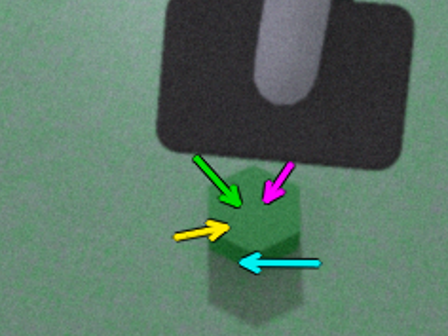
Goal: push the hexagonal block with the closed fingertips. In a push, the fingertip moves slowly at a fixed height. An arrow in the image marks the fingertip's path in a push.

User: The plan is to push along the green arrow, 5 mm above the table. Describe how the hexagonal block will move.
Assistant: It slides along with almost no turn.
